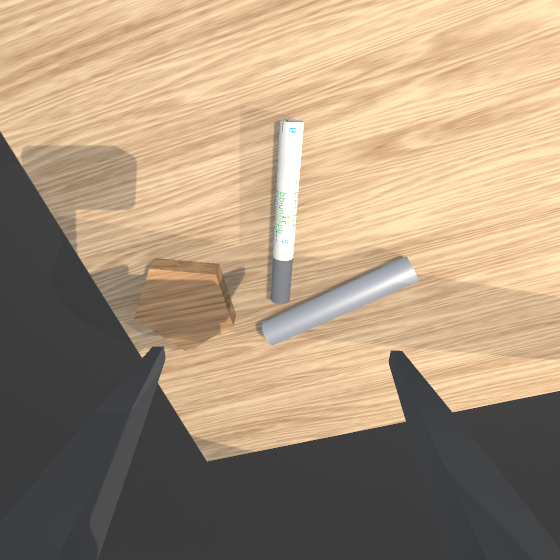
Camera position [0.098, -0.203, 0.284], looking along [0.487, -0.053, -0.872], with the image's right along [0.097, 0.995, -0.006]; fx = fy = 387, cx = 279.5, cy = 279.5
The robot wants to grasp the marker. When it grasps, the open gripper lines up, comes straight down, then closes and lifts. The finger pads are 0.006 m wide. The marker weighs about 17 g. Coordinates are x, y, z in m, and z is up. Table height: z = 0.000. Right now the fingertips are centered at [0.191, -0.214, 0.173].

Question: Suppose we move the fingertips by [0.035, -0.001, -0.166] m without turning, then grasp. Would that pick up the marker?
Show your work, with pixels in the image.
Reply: Open fingertips: [230, 249] and [335, 251]
Their height above the table: 0.007 m
Way in: clear.
The fingers overlap it by 0.009 m from their tips.
Width at the pads: 0.015 m
Once gripped, the pads press on it head-on.
Weight: about 17 g
Center of mass: [285, 220], 0.025 m horizontally from the middle of where it's gripped
The pads can hold that.
Answer: Yes.
